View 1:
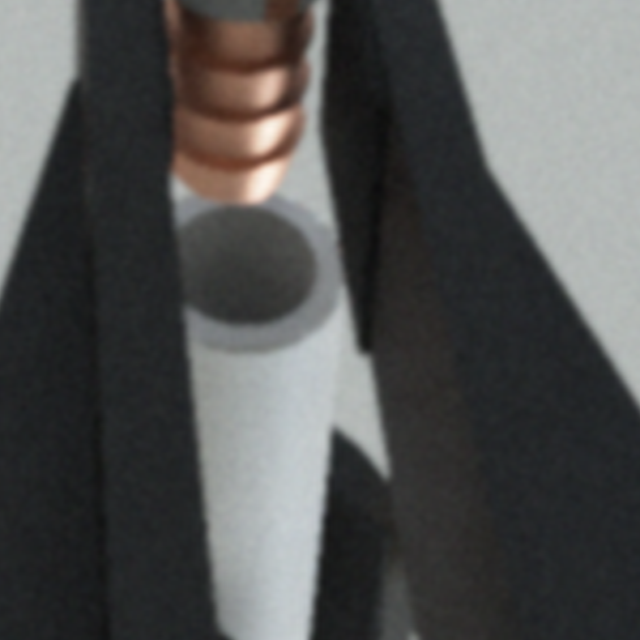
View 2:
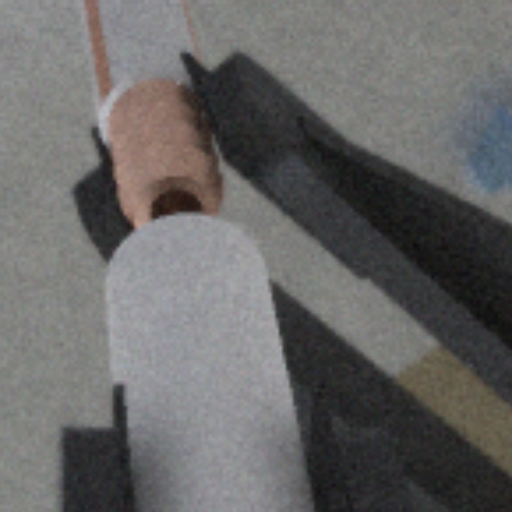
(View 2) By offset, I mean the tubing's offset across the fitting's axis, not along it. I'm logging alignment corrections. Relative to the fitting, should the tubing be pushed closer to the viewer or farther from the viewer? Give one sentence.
It should be pushed closer to the viewer.
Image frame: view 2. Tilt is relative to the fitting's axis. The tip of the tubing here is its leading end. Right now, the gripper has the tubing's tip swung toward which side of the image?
Right
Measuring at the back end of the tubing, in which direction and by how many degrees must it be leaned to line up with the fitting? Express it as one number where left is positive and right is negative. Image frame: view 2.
-2°
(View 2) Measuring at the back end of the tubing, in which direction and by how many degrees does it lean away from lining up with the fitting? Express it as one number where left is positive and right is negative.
+2°
